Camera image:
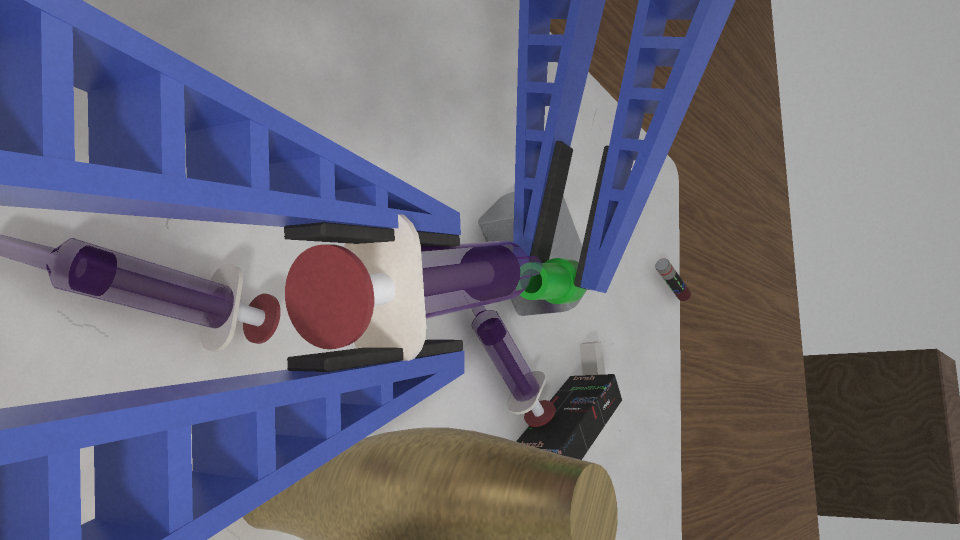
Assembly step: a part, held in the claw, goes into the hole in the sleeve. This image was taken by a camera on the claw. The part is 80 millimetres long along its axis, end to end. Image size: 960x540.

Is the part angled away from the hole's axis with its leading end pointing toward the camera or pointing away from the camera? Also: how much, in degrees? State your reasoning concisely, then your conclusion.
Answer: If it were straight, the part would be seen about 26° from end-on
It's seen about 24° from end-on
Its rear end leans 26 - 24 = 2° toward the camera, so its leading end points away from the camera
=> away, 2 deg
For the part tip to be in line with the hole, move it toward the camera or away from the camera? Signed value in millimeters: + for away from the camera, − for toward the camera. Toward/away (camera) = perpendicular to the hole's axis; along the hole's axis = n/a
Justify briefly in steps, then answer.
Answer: Leading end at (533, 265), hole at (531, 281)
Gap along the axis ≈ 7.6 mm
Pushed straight in, it lands at (546, 266)
Its miss has a component of 15.5 px toward the camera
Scale that way ≈ 3.54 px/mm
Offset = 15.5 / 3.54 = 4.4 mm
=> 4.4
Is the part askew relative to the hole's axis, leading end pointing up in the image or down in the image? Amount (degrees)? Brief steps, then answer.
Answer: Leading end at (533, 265)
50 mm back along its center line: (427, 281)
If it were straight, that would be at (417, 261)
The difference has a component of 20.0 px down in the image
At about 5.34 px/mm, that's 20.0 / 5.34 = 3.7 mm
Its rear end leans asin(3.7 / 50) = 4° that way, so its leading end points up in the image
=> up, 4 deg
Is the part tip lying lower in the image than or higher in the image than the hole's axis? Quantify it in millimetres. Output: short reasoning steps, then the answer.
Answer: Leading end at (533, 265), hole at (531, 281)
Gap along the axis ≈ 7.6 mm
Pushed straight in, it lands at (546, 266)
Its miss has a component of 15.1 px up in the image
Scale that way ≈ 3.91 px/mm
Offset = 15.1 / 3.91 = 3.9 mm
=> higher, 3.9 mm
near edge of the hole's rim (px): (542, 281)
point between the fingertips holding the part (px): (444, 293)
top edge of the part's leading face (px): (533, 256)
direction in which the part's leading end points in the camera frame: [0.46, -0.07, 0.89]
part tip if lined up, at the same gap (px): (517, 281)
